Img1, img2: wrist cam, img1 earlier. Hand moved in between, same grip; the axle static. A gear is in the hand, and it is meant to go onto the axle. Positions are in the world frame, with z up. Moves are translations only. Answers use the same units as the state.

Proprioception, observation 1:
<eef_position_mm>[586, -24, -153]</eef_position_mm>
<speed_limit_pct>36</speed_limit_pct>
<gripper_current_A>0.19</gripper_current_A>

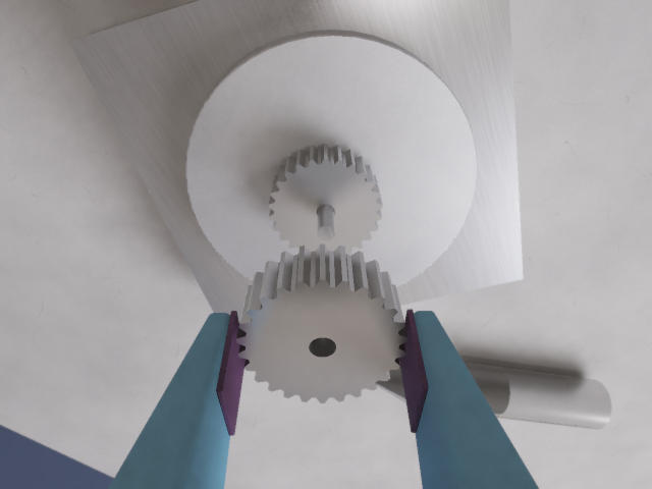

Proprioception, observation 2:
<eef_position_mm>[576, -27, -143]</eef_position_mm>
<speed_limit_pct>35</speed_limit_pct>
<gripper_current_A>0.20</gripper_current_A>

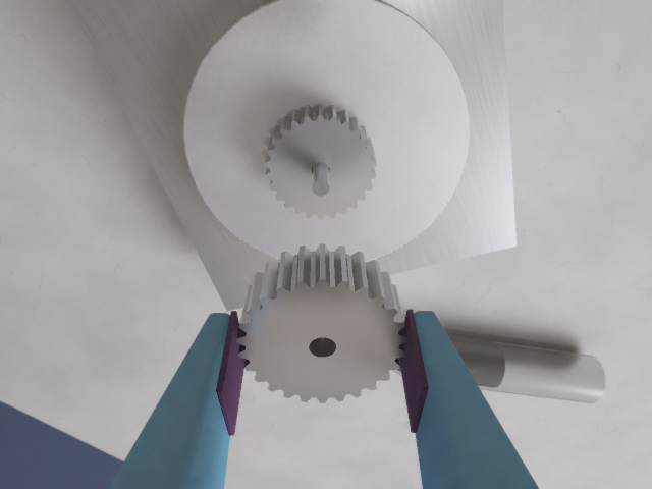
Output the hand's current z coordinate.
-143 mm

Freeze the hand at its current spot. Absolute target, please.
[576, -27, -143]

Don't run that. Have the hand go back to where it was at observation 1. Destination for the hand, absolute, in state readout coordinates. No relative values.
[586, -24, -153]

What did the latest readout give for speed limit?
35%
